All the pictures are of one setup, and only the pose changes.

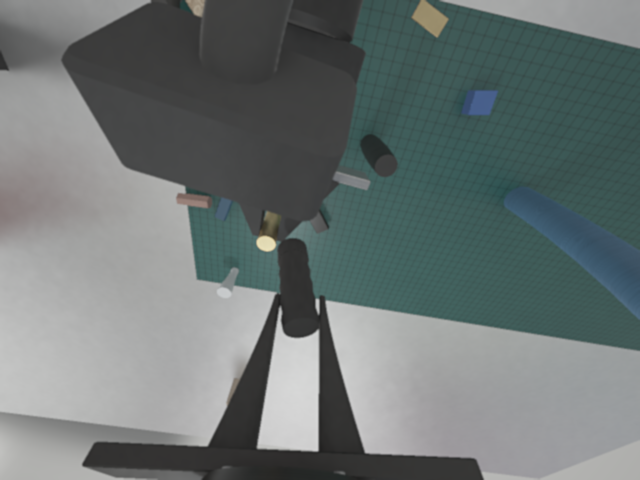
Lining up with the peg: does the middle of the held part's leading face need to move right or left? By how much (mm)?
left, 19.0 mm
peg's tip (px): (266, 243)
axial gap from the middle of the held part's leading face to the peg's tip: 3.1 mm

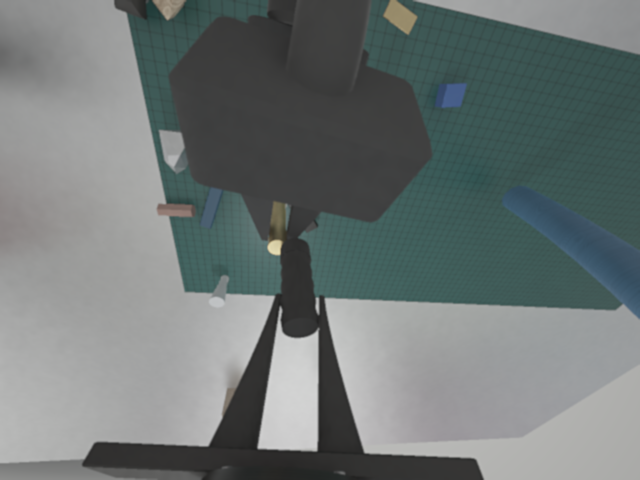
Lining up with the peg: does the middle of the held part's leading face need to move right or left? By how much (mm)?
left, 12.6 mm
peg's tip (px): (277, 247)
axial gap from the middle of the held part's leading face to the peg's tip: 2.9 mm

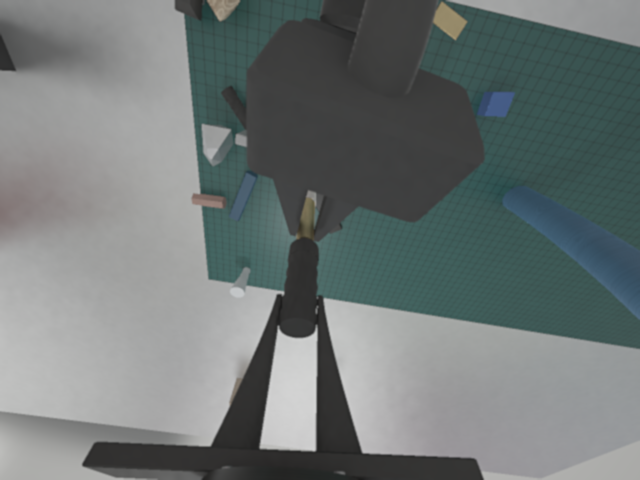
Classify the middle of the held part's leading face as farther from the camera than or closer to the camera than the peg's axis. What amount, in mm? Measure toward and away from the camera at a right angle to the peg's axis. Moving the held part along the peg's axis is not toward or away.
0.0 mm
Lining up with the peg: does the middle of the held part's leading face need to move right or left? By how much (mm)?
0.0 mm
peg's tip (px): (304, 243)
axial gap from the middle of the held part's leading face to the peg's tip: 6.4 mm

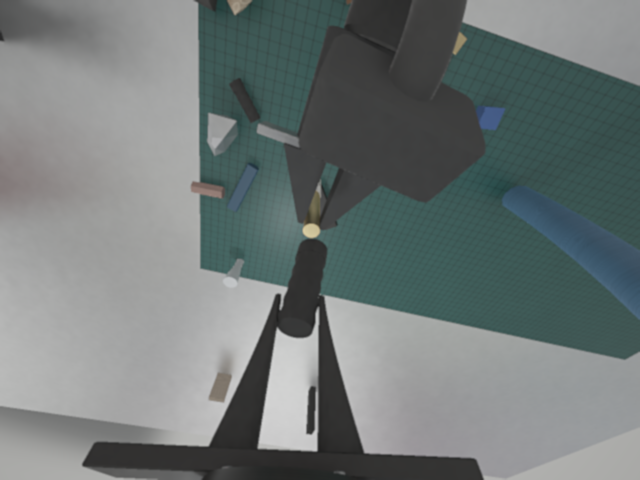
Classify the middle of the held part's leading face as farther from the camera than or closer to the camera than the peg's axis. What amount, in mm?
closer, 1.1 mm
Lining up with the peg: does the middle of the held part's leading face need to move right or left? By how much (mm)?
left, 2.0 mm
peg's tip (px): (311, 230)
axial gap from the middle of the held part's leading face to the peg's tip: 24.4 mm

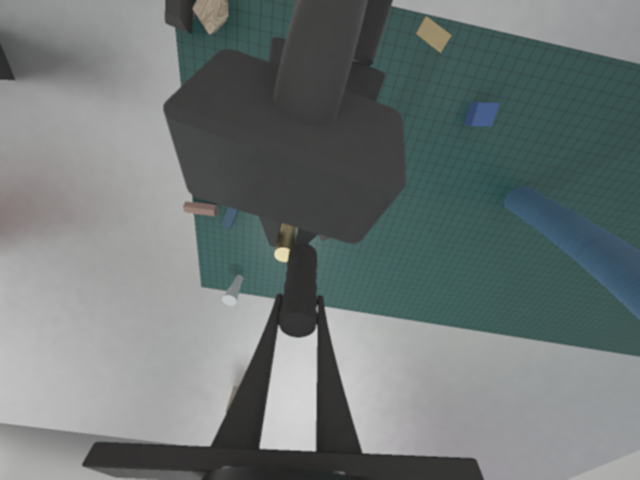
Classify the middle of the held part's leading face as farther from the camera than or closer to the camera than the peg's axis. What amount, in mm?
closer, 3.5 mm
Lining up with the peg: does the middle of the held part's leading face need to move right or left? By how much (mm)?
left, 13.9 mm
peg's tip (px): (283, 254)
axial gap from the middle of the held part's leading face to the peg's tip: 1.4 mm
